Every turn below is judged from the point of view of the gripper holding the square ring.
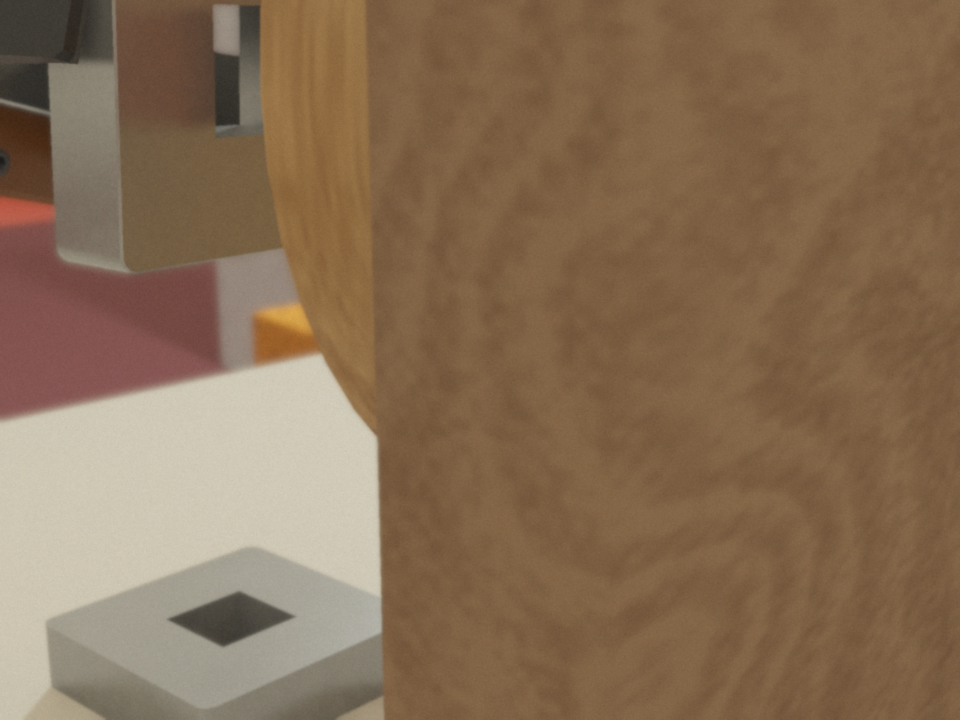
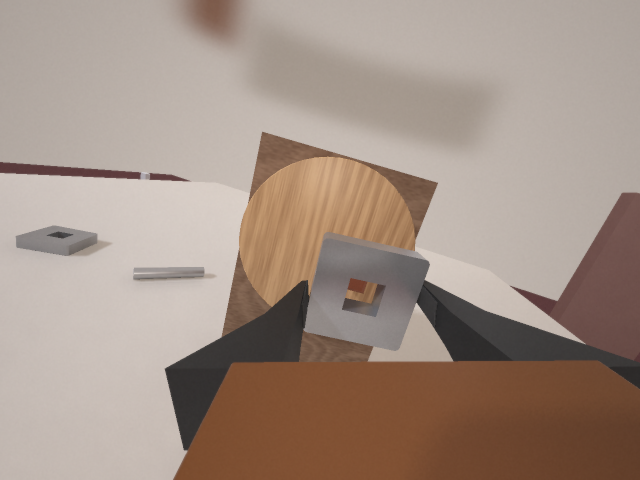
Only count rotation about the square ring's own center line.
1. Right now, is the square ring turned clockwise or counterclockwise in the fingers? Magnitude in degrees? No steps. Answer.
Clockwise, 14.5°
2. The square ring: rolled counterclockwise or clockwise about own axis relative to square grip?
Clockwise
